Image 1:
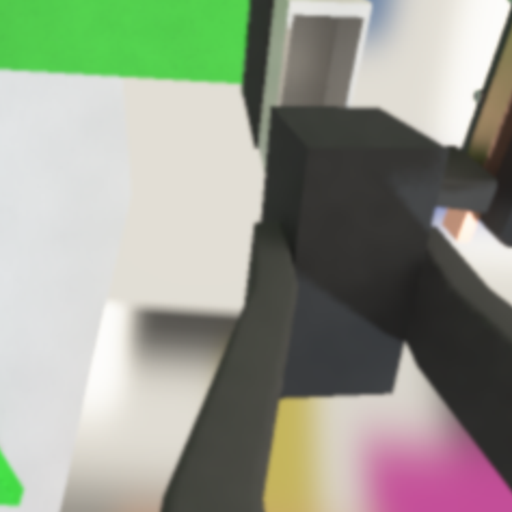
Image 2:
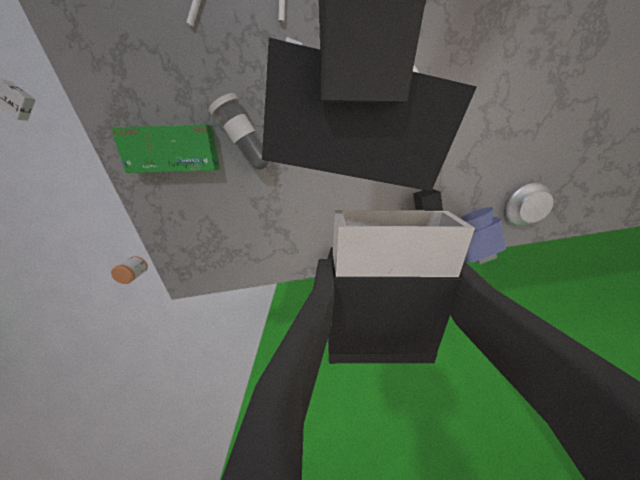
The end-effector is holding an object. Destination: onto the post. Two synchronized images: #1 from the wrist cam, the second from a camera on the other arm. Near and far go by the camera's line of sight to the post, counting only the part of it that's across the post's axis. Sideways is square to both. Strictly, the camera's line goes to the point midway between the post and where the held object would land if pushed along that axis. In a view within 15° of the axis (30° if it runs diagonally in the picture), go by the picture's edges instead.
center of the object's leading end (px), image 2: (345, 167)
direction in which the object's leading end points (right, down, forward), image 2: [-0.18, 0.85, 0.49]
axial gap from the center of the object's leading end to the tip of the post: 17.8 mm
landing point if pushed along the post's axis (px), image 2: (342, 216)
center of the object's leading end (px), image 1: (310, 216)
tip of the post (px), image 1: (314, 102)
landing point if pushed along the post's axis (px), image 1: (297, 176)
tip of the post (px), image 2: (398, 218)
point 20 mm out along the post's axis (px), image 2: (408, 162)
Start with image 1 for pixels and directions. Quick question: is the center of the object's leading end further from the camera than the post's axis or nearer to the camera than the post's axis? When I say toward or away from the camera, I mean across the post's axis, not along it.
further
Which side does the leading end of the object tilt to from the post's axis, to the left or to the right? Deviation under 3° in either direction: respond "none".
left
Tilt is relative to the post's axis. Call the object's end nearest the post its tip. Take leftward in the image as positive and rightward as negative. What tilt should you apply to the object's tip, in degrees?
-8°
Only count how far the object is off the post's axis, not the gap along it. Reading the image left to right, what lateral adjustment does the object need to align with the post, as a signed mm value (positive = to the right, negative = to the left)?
+10.9 mm
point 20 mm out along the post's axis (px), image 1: (334, 140)
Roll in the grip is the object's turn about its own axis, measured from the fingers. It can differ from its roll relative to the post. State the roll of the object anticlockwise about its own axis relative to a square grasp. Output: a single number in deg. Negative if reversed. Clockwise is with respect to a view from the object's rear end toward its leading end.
0
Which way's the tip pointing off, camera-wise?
Away from the camera.
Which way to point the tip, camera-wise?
Toward the camera.
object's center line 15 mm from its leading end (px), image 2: (356, 119)
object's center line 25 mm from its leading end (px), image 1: (349, 276)
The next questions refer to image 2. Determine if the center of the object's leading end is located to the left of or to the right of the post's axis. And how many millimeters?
left, 20.7 mm
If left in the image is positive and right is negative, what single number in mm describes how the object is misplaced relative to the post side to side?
+20.7 mm
